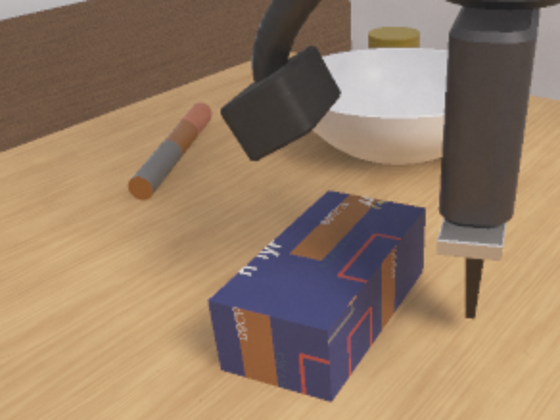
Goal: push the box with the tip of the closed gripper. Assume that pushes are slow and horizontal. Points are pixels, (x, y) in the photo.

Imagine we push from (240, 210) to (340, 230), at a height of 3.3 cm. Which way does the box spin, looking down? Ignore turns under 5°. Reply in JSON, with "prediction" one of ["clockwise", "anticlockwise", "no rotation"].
{"prediction": "clockwise"}
